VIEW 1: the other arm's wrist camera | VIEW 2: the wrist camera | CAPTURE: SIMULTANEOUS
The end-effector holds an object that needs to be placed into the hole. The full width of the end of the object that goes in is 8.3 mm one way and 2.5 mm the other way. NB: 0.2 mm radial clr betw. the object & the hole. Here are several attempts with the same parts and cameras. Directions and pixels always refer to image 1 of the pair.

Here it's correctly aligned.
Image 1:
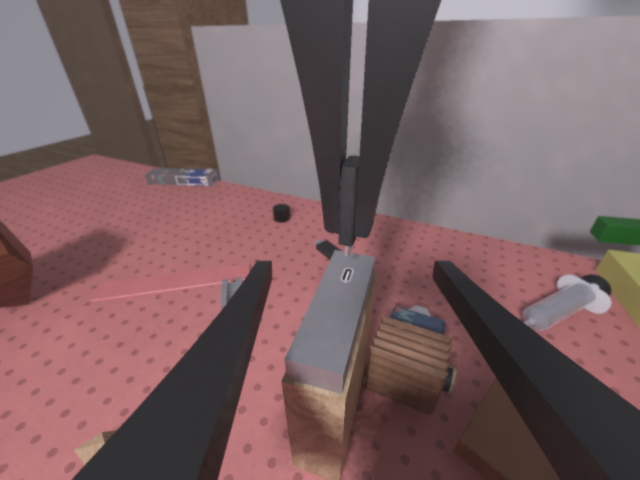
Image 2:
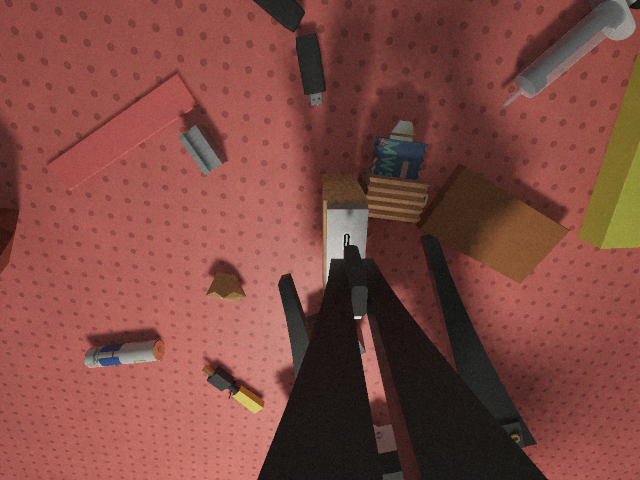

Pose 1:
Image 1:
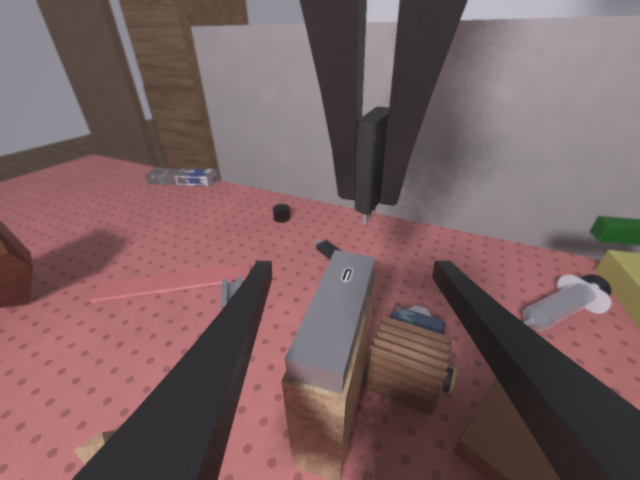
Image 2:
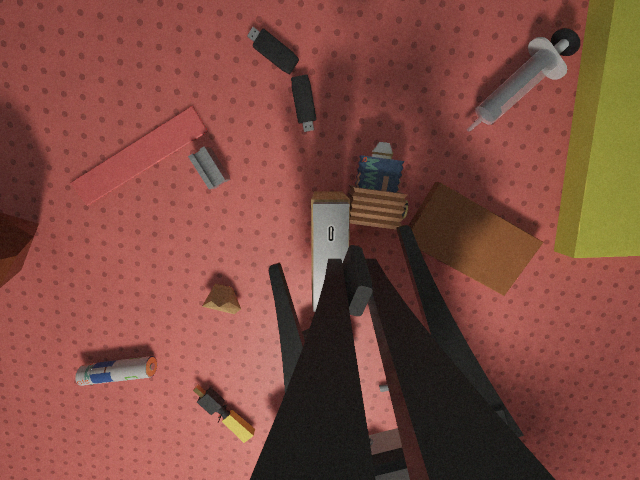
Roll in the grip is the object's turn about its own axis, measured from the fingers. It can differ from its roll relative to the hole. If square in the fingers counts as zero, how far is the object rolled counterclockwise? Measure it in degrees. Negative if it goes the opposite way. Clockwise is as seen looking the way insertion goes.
-17.3
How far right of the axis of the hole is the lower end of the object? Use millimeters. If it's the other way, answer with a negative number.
+7
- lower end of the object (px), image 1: (368, 217)
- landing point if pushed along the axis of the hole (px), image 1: (363, 281)
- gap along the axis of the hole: 32 mm

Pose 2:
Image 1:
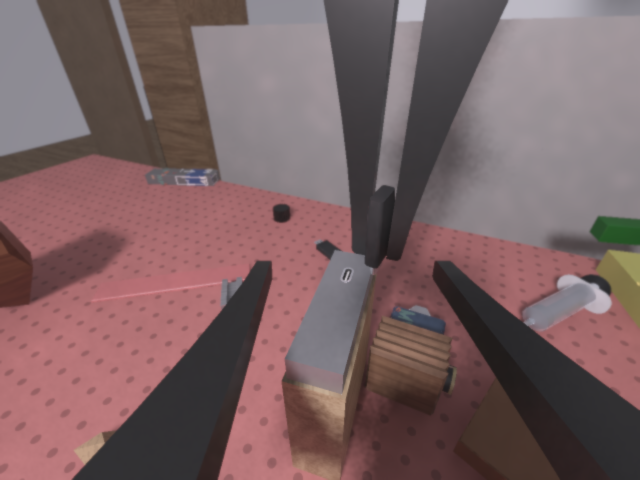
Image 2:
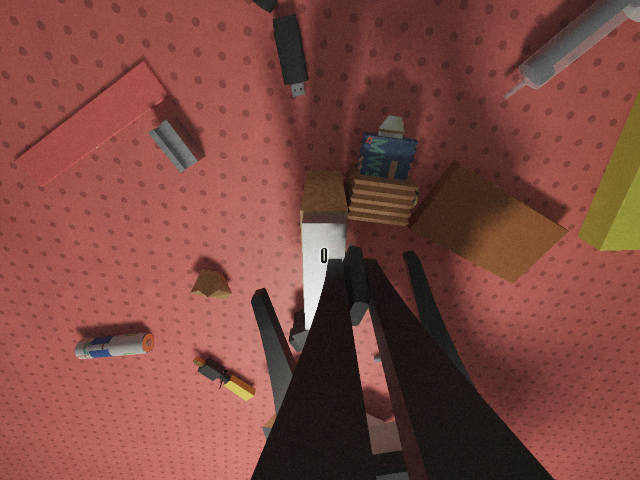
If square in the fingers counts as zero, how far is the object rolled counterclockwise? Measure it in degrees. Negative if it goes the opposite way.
-15.5
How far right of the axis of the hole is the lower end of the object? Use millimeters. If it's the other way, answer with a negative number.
+13
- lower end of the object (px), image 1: (376, 269)
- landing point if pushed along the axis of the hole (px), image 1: (375, 272)
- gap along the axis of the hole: 2 mm

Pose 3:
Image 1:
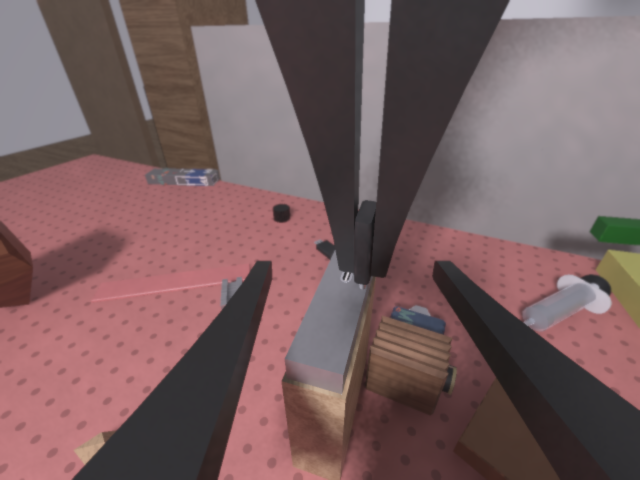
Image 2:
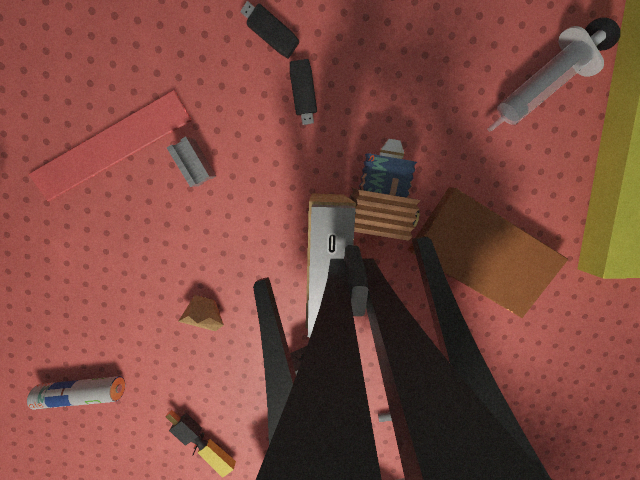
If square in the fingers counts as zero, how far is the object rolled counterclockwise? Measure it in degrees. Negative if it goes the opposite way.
-3.4
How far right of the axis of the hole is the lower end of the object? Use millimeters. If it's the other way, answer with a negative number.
+8
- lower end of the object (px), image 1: (364, 282)
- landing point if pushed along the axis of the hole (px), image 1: (363, 283)
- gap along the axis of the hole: 1 mm

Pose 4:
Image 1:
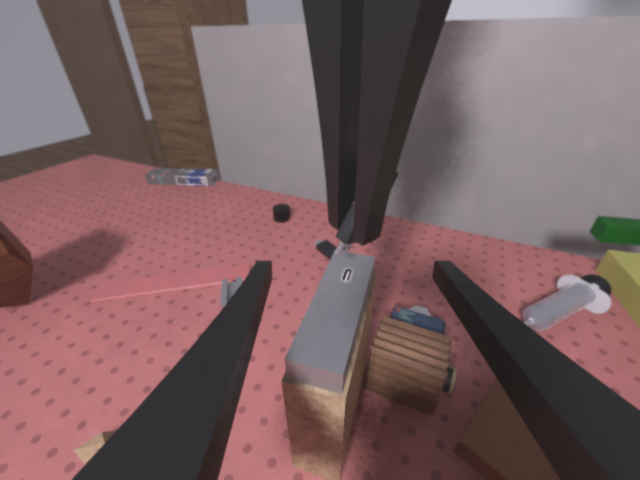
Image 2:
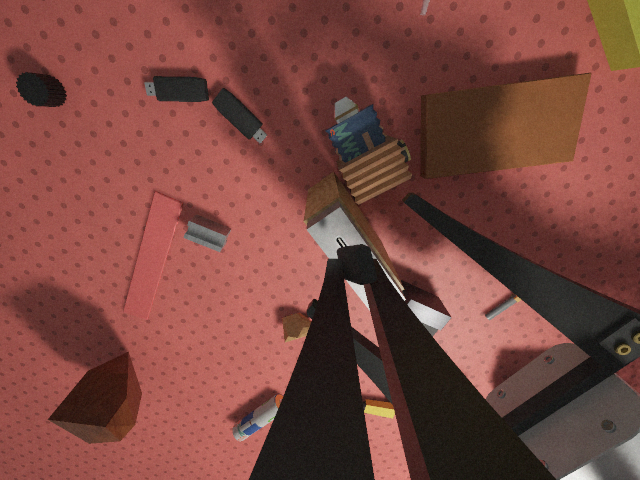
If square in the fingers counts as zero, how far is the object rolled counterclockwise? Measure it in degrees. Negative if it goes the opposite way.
+12.3
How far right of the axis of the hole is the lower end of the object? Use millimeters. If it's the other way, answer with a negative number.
-3
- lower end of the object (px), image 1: (340, 253)
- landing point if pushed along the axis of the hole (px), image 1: (339, 277)
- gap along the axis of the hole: 13 mm
